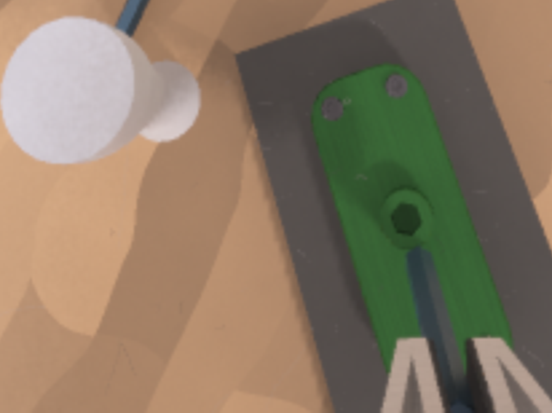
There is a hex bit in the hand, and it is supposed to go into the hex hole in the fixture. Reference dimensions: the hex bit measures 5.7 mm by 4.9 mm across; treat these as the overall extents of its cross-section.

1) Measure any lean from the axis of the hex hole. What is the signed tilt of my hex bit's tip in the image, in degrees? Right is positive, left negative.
-7.1°

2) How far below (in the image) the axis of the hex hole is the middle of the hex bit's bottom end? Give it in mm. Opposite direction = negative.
+6.9

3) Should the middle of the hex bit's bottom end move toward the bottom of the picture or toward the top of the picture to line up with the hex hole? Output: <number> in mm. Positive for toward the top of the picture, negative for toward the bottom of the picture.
+6.9

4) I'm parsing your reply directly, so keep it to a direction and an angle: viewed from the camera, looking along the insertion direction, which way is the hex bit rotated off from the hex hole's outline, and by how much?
clockwise 18.7°

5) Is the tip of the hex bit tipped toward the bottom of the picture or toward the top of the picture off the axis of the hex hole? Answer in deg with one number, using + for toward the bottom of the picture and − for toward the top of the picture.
-22.5

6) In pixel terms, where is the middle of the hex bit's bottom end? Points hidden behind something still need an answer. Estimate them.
(418, 259)

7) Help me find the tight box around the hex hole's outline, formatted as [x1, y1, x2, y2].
[390, 202, 421, 235]

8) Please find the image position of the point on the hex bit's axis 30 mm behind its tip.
(445, 364)

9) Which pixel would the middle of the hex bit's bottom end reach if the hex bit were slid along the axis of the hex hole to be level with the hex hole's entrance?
(418, 258)

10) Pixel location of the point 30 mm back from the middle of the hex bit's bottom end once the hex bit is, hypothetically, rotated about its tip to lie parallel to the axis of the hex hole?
(417, 283)
